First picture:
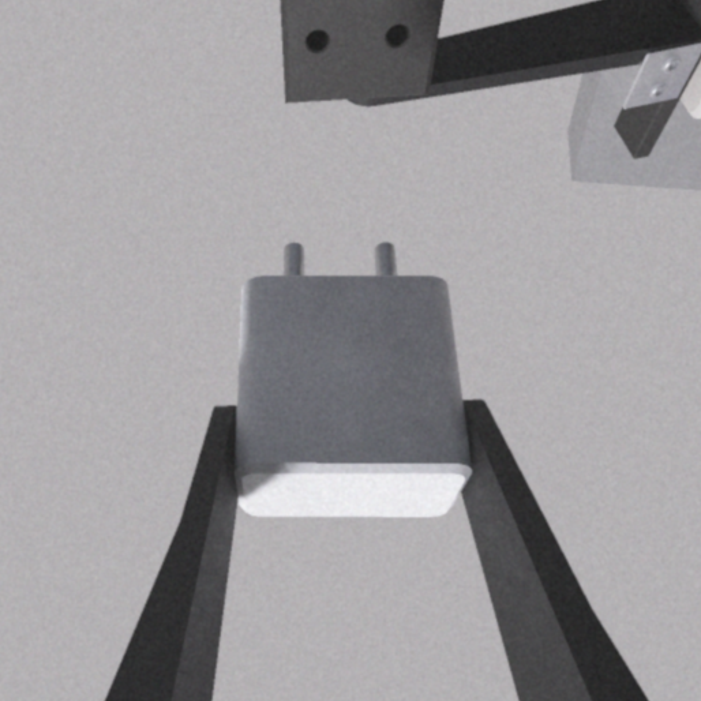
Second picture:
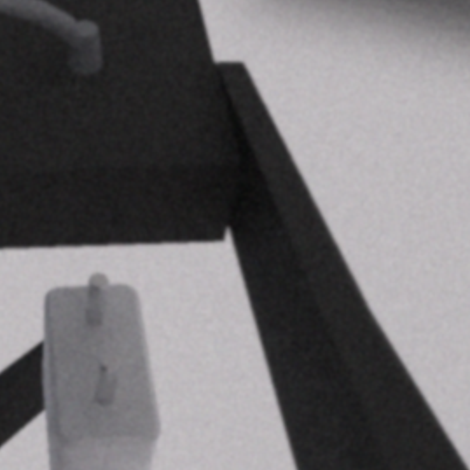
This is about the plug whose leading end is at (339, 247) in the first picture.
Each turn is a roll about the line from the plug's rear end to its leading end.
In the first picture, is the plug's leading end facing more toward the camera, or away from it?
Away

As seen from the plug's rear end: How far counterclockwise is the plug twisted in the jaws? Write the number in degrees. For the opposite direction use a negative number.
-3

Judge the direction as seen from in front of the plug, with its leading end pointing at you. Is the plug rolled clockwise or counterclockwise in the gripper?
Counterclockwise

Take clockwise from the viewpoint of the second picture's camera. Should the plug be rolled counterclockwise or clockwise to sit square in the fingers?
Clockwise
